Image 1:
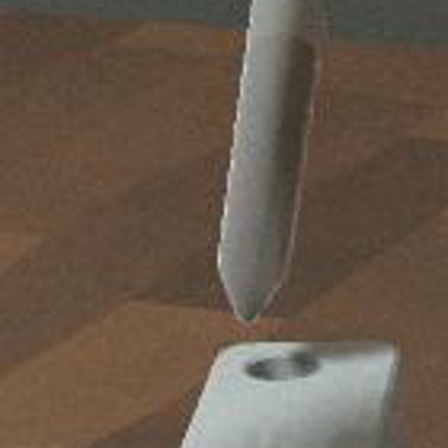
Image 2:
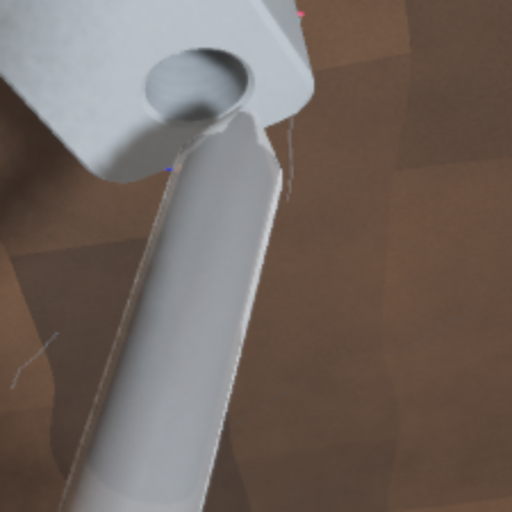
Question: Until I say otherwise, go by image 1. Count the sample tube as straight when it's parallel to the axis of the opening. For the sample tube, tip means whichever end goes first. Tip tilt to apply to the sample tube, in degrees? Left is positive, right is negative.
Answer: -10°

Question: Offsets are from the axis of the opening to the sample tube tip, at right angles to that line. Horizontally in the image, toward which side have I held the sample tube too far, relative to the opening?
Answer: The left.

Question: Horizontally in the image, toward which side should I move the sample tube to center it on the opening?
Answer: The right.

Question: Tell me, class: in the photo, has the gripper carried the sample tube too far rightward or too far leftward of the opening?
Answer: It has carried it too far leftward.

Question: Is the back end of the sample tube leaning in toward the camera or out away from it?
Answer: toward

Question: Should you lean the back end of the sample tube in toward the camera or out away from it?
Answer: away
